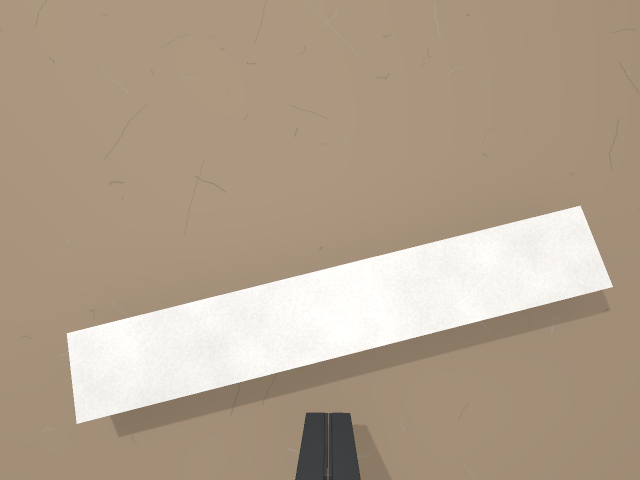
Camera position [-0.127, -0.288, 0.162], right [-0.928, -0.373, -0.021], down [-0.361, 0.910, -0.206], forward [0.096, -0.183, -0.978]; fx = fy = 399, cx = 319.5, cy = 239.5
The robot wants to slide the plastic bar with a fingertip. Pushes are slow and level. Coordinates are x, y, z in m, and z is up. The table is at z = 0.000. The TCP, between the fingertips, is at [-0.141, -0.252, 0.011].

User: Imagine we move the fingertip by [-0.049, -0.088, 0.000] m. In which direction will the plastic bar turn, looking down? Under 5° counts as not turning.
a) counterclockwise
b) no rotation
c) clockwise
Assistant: a

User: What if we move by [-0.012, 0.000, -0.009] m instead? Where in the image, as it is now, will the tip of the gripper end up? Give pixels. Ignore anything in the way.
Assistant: [357, 443]

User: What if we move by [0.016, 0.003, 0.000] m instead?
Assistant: [283, 429]
